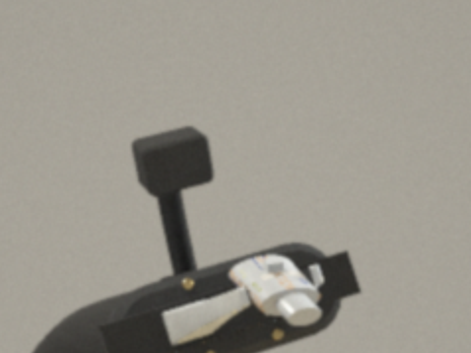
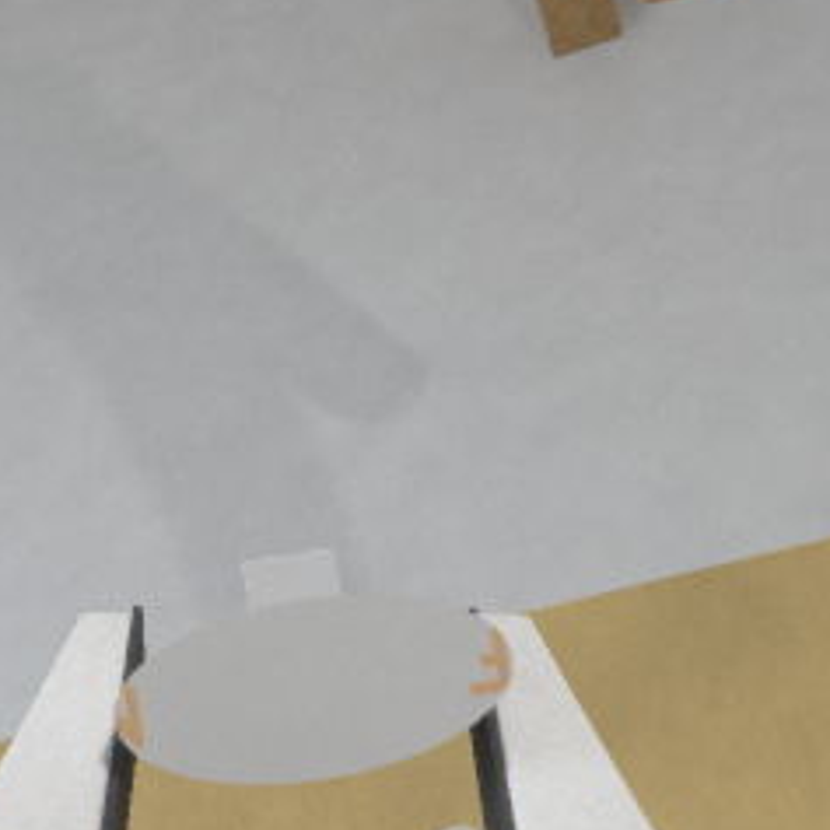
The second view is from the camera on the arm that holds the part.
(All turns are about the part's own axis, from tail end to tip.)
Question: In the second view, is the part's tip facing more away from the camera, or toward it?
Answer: away
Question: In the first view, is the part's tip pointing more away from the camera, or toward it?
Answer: toward
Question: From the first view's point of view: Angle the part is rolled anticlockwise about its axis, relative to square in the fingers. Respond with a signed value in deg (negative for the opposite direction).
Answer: -9
